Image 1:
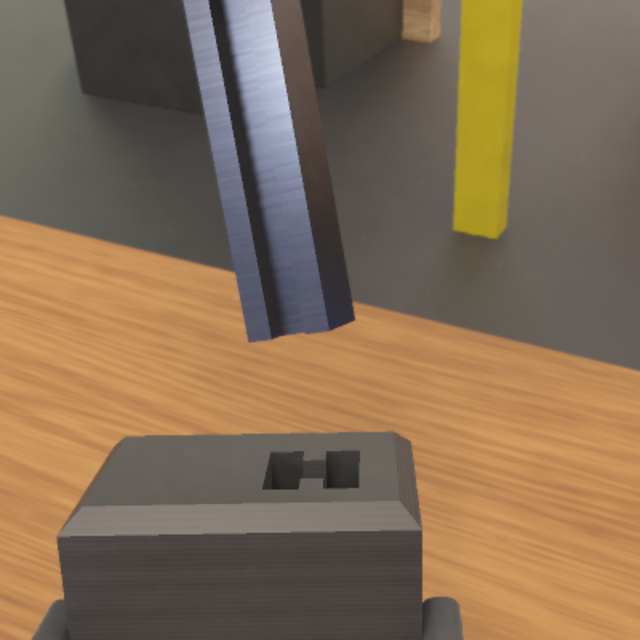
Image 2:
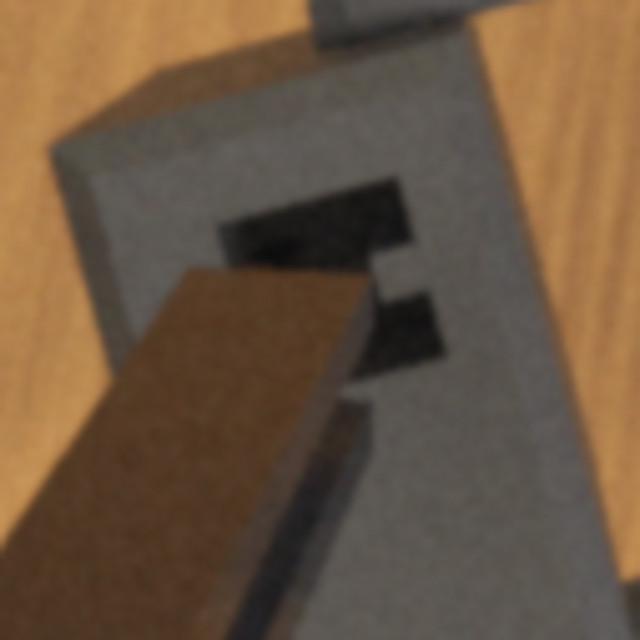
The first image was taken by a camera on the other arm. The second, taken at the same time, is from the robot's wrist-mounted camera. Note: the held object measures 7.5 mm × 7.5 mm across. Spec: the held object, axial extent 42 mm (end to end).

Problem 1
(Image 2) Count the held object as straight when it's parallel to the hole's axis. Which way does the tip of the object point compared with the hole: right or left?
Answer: Right
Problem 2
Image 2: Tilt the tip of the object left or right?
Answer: Left
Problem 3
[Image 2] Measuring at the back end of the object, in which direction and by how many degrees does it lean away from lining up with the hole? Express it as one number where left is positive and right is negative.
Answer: +8°
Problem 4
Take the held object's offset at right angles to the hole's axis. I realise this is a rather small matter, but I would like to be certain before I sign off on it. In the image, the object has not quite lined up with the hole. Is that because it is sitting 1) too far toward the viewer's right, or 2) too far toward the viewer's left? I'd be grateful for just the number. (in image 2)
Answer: 2
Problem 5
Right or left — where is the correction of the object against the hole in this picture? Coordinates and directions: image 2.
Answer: Right
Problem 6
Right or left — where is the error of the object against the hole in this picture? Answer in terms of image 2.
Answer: Left
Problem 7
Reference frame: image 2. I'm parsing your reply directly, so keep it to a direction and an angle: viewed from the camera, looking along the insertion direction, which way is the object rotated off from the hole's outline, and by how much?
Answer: clockwise 16°
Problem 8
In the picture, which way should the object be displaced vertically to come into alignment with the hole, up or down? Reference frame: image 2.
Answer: Up
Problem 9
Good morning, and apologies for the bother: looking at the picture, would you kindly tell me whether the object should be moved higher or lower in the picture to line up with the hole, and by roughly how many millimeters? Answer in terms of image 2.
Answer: Higher, by 1 mm
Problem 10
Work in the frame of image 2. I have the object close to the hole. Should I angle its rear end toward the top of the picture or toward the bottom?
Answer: Top
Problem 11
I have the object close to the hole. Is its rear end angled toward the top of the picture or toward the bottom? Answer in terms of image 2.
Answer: Bottom
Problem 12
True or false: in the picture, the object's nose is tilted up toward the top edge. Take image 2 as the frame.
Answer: True
